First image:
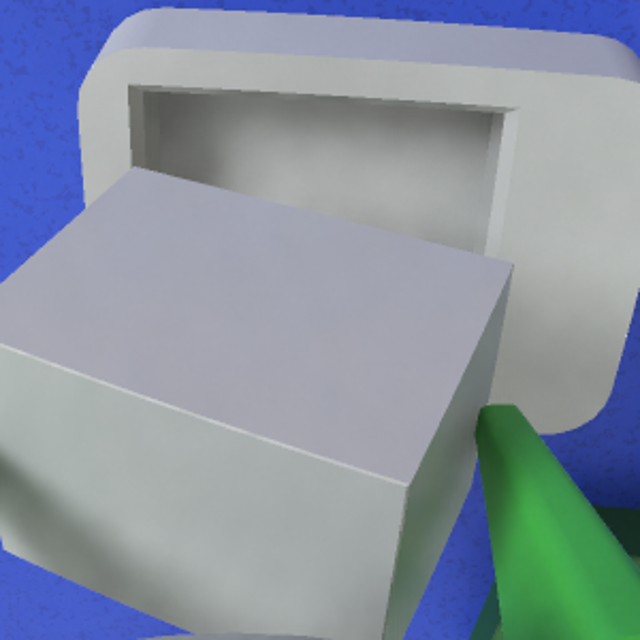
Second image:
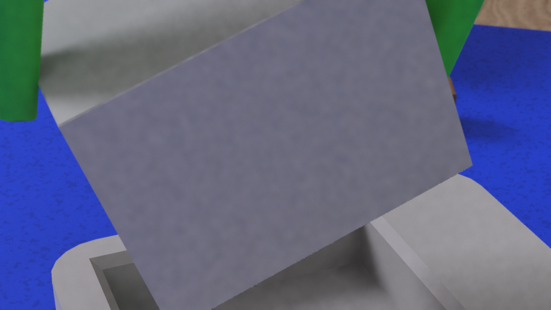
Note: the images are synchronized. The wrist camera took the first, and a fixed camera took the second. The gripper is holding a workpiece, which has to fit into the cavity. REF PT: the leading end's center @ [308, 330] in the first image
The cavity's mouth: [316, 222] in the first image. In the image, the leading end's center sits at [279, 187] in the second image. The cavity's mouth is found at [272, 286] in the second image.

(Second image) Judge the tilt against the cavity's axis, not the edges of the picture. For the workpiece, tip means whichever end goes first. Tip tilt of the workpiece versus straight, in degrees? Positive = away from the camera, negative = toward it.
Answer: +8°
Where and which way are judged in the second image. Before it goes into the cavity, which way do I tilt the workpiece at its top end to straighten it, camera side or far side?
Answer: Far side
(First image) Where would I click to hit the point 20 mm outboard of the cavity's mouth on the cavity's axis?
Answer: [309, 293]
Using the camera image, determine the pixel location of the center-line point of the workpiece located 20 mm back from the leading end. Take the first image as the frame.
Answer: [249, 413]
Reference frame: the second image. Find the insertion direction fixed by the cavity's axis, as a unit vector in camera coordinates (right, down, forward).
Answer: [0.02, 0.88, 0.48]
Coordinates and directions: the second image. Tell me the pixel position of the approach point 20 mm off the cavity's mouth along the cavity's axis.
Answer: [270, 197]
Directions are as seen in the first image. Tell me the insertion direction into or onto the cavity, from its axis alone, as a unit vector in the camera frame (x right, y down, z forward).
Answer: [0.12, -0.51, 0.85]
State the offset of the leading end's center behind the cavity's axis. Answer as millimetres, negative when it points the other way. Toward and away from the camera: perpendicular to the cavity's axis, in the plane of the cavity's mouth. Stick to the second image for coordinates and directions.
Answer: -3
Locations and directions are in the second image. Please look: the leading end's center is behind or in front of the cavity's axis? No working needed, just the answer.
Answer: In front
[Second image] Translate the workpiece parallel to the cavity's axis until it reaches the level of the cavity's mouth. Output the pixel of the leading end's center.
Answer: [280, 296]
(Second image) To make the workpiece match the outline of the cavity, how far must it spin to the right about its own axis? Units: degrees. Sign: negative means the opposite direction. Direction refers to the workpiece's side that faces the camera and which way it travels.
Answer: 0
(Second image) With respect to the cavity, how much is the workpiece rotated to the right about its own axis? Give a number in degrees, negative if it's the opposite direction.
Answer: 0
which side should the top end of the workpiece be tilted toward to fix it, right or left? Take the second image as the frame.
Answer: right
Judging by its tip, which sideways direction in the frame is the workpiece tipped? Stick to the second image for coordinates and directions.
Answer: Right
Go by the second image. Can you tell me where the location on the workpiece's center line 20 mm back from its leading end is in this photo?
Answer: [241, 99]
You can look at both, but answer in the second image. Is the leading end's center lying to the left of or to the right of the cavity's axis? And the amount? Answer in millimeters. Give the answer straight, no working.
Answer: 2 mm right
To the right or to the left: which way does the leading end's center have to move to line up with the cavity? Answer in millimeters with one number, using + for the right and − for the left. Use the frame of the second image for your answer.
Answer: -2
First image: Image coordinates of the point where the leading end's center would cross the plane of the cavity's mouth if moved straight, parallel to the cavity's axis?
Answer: [317, 241]
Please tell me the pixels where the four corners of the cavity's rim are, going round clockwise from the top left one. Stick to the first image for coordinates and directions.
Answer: [140, 96], [506, 118], [473, 334], [150, 311]
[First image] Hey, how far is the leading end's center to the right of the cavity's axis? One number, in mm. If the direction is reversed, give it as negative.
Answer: 0
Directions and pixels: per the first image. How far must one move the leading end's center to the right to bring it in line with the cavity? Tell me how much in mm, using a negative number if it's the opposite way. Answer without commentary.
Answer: 0
